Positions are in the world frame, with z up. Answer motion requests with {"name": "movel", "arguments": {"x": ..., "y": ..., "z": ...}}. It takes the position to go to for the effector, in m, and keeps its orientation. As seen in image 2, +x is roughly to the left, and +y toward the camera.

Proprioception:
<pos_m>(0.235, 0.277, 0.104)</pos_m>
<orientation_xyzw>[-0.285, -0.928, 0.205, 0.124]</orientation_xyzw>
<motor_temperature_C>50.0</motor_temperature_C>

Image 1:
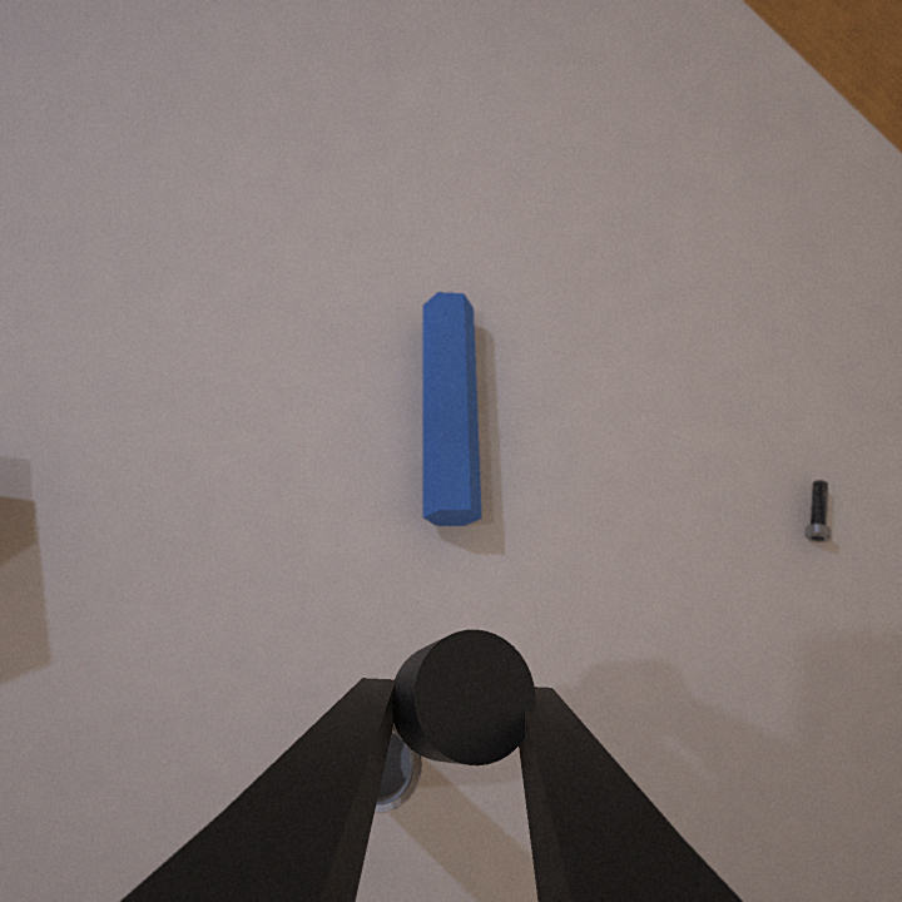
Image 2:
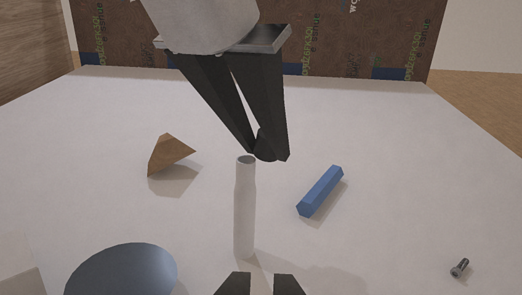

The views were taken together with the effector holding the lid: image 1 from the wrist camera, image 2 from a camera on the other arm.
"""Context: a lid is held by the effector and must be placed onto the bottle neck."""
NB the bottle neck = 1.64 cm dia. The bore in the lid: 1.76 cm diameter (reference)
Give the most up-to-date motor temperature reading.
50.0 C
